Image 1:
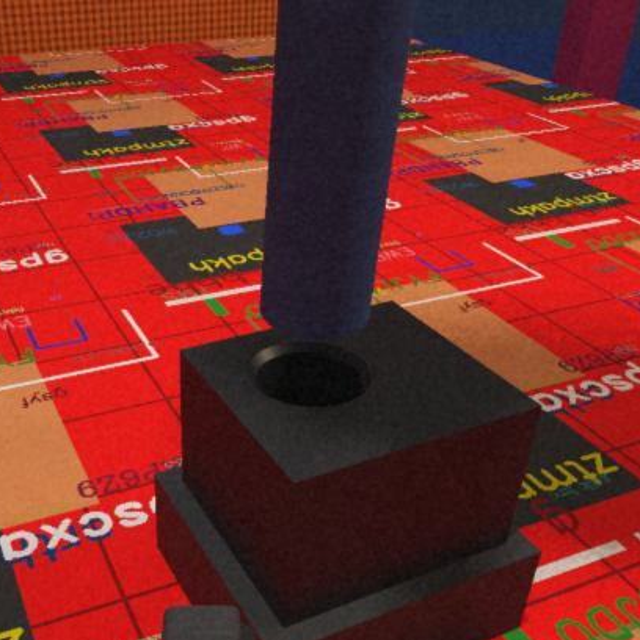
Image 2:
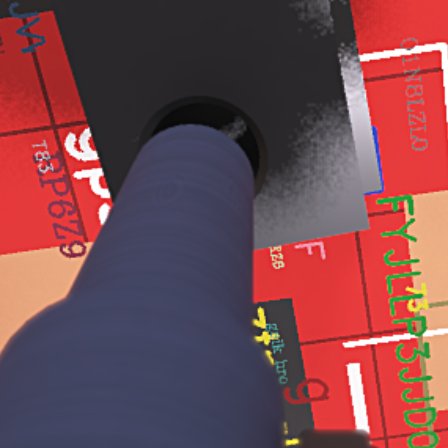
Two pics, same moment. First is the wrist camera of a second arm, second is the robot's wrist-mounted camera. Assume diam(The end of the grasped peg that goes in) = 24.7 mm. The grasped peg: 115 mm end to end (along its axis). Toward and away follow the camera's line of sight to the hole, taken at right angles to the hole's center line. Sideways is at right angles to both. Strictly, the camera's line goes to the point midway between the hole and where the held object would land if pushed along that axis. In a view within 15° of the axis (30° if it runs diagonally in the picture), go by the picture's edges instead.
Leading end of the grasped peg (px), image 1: [314, 310]
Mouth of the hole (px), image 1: [309, 372]
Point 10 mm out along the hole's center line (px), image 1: [312, 335]
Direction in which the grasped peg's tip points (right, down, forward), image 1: [-0.02, 0.81, 0.58]
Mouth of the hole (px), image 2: [202, 160]
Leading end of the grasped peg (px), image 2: [193, 183]
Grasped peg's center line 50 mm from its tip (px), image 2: [167, 293]
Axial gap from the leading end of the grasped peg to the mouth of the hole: 16.4 mm
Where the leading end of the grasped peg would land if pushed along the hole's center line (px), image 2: [203, 160]
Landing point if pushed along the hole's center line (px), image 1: [309, 372]
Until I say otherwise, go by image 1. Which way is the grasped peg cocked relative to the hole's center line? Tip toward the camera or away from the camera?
Away
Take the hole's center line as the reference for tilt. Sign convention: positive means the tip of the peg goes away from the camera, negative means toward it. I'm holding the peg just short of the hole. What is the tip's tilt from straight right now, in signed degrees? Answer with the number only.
3
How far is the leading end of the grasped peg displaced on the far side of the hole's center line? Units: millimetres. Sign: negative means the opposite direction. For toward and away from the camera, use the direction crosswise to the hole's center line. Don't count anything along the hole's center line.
0.0
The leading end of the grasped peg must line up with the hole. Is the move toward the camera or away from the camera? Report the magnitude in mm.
0.0 mm
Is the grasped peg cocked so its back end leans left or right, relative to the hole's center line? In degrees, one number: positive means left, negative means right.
-1
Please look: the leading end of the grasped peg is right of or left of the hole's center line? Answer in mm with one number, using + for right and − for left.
0.0
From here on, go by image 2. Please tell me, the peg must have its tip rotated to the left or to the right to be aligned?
To the right.
